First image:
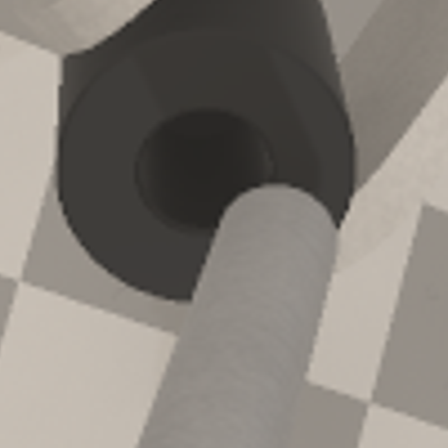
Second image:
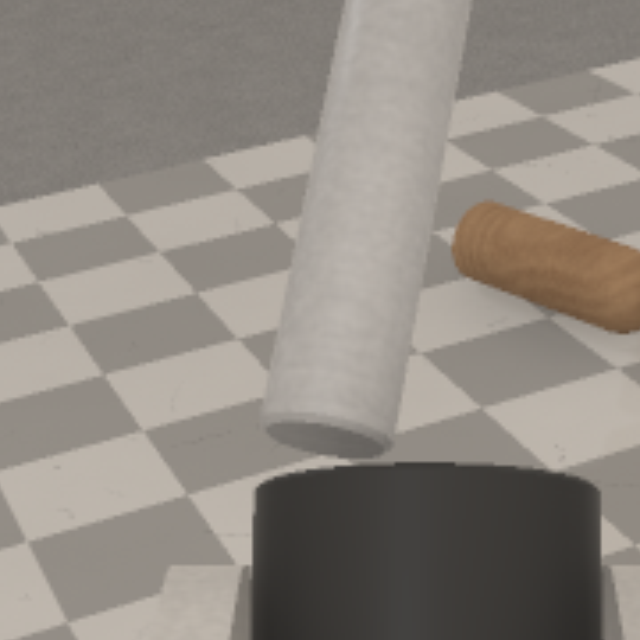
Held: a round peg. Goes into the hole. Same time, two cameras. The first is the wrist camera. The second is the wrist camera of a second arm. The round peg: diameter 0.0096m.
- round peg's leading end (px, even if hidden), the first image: [278, 239]
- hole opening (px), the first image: [205, 172]
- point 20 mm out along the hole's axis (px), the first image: [215, 286]
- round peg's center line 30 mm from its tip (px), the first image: [226, 408]
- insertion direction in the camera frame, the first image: [0.01, -0.40, 0.92]
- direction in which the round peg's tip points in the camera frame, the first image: [0.19, -0.34, 0.92]
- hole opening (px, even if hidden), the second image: [426, 489]
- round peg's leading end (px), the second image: [324, 440]
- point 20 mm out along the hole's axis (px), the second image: [427, 214]
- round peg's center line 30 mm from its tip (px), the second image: [397, 60]
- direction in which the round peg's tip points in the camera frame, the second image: [-0.16, 0.91, -0.37]
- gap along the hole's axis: 3 mm
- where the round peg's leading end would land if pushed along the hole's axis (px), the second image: [324, 486]
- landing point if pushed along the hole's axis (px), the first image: [276, 221]

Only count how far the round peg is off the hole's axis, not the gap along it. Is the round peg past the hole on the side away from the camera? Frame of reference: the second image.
No

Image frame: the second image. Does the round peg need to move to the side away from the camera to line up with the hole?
Yes

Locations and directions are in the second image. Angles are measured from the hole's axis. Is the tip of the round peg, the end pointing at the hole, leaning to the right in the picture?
No

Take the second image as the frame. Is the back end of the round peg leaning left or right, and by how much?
Right, 9°

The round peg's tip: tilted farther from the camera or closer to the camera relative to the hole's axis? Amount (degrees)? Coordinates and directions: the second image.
closer, 5 degrees

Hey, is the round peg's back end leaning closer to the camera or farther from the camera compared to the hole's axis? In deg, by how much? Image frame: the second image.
farther, 5 degrees

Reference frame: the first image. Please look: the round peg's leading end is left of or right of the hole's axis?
right

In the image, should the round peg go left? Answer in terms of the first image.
Yes

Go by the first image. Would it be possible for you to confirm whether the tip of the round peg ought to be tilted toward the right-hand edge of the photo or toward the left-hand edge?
It ought to be tilted toward the left-hand edge.
